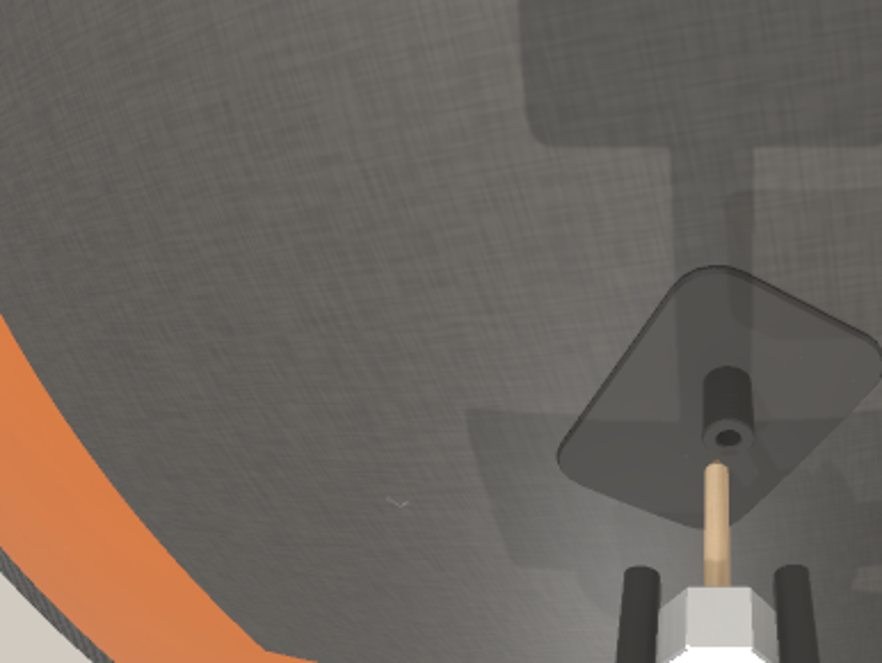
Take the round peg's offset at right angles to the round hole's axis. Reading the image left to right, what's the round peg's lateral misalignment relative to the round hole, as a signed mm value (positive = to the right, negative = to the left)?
-2.5 mm

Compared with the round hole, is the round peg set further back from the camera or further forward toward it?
Further forward
